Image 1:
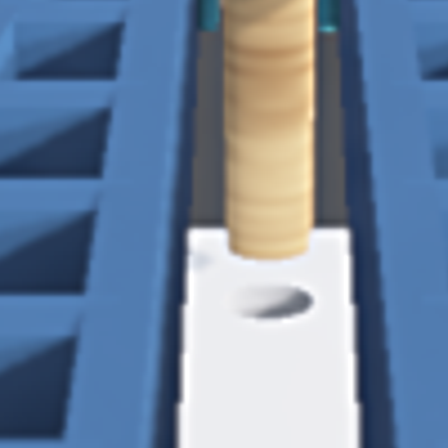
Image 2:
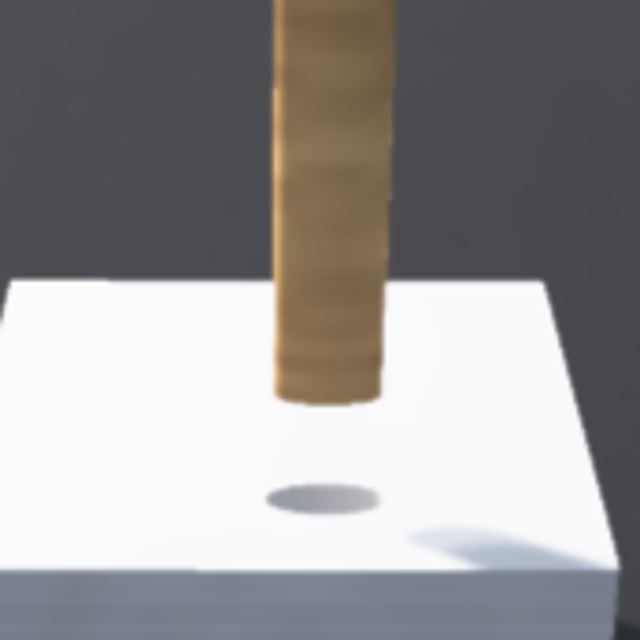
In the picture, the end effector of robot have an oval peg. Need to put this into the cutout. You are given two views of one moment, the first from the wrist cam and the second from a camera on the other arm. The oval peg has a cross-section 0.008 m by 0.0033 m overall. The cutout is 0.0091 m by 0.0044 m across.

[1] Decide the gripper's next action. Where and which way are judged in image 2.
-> It's lined up and straight, so push it straight in.
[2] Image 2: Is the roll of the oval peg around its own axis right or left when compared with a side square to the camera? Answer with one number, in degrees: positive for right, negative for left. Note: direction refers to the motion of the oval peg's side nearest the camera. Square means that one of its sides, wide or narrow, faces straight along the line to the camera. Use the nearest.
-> 2
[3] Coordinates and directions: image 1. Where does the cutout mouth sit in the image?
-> [268, 301]
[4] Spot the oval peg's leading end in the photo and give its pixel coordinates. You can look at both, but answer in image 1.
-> [268, 248]
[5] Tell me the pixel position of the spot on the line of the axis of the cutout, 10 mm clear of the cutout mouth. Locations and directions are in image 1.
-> [268, 237]
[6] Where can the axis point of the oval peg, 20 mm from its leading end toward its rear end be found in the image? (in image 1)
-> [268, 109]
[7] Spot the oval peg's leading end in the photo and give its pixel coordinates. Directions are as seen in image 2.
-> [327, 395]
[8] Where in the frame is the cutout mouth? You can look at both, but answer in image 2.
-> [325, 499]
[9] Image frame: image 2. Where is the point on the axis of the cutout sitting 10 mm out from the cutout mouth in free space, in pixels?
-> [327, 382]
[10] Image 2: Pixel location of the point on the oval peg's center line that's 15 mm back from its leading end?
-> [331, 208]
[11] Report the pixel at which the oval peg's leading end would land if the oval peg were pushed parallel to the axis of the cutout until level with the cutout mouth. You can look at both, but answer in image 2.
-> [325, 497]
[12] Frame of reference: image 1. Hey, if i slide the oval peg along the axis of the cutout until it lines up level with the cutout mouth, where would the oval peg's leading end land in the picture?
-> [268, 303]
